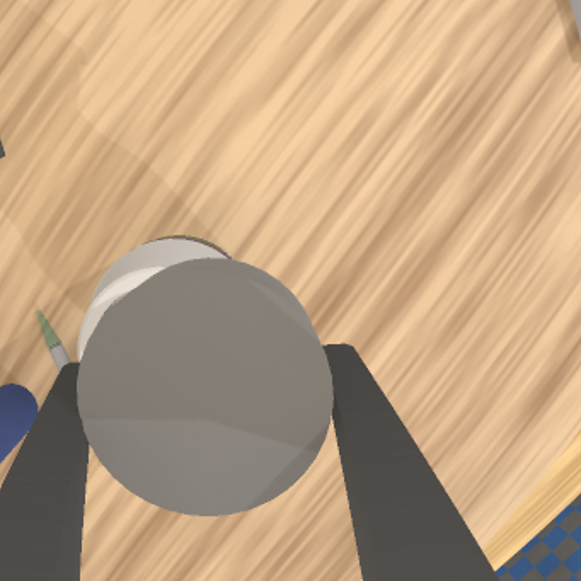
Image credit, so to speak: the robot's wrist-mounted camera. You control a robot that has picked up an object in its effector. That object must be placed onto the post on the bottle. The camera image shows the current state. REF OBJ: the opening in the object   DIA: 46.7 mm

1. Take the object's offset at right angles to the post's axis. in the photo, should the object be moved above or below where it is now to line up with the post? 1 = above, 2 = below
2
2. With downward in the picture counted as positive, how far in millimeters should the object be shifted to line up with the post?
+1.2 mm
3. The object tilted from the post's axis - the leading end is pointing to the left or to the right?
Right
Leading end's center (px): [212, 365]
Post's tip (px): [161, 354]
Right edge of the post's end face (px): [245, 353]
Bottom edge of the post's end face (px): [165, 433]
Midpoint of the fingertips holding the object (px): [207, 358]
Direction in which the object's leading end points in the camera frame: [0.00, -0.27, 0.96]
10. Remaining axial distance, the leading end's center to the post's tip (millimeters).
Hard to tell when looking along the axis: probably 8 to 26 mm. A look from the side would settle it.
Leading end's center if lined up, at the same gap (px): [155, 371]
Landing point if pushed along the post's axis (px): [212, 349]
